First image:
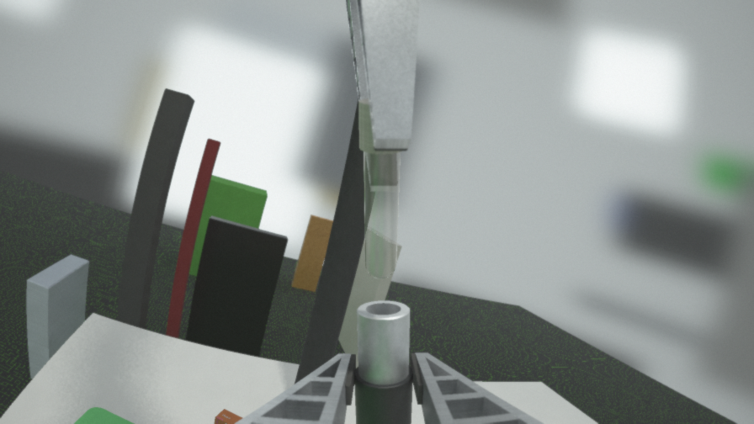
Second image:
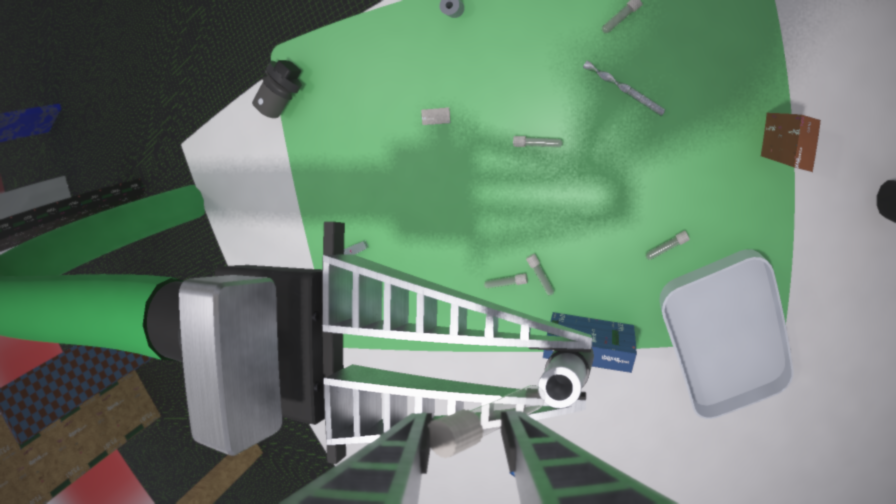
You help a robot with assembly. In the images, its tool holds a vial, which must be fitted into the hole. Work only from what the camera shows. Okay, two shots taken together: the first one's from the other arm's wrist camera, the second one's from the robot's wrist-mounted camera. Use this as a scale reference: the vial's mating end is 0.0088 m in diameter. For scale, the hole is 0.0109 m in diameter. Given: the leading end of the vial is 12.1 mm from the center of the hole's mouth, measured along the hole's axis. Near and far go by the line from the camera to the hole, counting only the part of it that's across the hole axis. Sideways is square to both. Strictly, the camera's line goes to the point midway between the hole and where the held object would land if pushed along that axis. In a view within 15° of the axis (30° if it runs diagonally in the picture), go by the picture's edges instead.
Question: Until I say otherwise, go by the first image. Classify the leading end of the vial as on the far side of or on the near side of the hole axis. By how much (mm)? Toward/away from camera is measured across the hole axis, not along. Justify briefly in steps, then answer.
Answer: The first image: tip at (380, 275), hole at (383, 308)
The second image: tip at (539, 394), hole at (559, 387)
Let g be the gap along the axis, d the offset away from the first image's camera, and s the offset to the right in the first image
s ≈ -0.8 mm
In the first image it looks 9.5 mm out along the axis: 0.94 g + 0.35 d = 9.5
In the second image it looks -5.3 mm across the axis (right is positive): 0.94 d + 0.33 s = -5.3
Solving: g = 12.1 mm, d = -5.4 mm
=> near side, 5.4 mm

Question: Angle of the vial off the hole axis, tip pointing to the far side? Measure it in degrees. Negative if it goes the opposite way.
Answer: +21

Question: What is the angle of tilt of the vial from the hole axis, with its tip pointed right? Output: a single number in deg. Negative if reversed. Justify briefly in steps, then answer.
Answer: Tip at (380, 275)
30 mm back along its center line: (381, 177)
If it were straight, that would be at (379, 170)
The difference has a component of 1.9 px right
At about 3.8 px/mm, that's 1.9 / 3.8 = 0.5 mm
Its tail end leans asin(0.5 / 30) = 1° that way, so its tip points left
=> -1
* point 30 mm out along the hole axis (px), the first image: (382, 211)
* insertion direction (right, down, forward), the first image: [0.01, 1.00, 0.09]
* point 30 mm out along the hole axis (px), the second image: (545, 416)
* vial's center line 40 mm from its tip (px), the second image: (463, 429)
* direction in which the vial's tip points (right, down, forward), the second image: [0.69, -0.01, 0.73]
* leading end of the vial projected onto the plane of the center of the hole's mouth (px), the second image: (545, 384)
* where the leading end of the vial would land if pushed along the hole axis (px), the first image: (380, 315)
